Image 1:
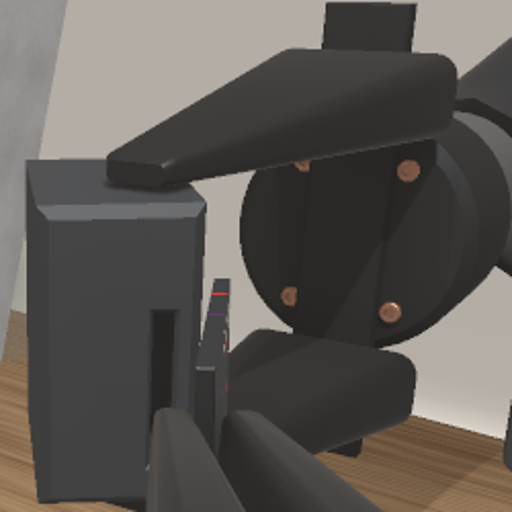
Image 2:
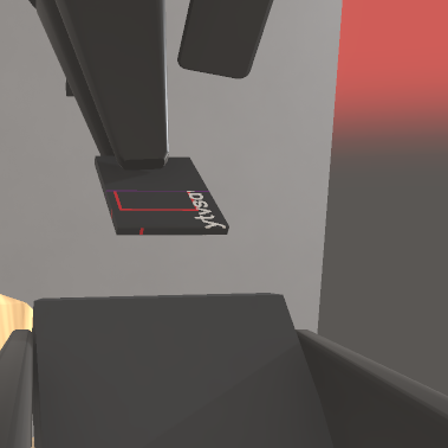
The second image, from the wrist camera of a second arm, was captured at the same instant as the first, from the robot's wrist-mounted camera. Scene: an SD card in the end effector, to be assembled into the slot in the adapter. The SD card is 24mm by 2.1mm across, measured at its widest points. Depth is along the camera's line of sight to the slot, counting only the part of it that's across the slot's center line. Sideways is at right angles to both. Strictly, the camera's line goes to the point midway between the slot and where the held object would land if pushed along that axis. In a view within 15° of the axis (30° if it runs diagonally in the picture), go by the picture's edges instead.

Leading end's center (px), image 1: [220, 362]
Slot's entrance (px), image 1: [162, 391]
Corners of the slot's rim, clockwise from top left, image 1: [153, 313], [175, 313], [169, 465], [149, 466]
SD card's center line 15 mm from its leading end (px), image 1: [213, 407]
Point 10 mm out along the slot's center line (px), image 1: [173, 418]
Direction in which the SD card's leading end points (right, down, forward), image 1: [0.24, -0.35, 0.91]
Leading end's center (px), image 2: [173, 231]
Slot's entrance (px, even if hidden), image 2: [130, 307]
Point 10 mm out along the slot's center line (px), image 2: [123, 268]
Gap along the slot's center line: 15.5 mm
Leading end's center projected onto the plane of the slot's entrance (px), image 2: [188, 291]
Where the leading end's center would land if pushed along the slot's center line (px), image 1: [198, 325]

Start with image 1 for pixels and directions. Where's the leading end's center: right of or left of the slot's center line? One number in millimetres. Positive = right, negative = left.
9.3

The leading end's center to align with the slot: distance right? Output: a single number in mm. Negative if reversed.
-9.3

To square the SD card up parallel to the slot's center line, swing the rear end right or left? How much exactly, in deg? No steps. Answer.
14.0° right

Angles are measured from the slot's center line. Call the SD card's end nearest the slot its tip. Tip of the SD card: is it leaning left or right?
Right.

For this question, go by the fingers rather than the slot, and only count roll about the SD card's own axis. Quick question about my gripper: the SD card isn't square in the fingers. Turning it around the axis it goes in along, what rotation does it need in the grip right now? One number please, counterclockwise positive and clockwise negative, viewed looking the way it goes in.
-4.9°

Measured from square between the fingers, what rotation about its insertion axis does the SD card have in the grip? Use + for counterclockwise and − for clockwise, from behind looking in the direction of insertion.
4.9°

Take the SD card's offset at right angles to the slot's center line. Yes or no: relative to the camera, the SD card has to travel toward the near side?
No

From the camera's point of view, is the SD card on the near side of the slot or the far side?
The near side.

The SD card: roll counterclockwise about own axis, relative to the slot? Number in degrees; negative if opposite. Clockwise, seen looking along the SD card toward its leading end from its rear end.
1.8
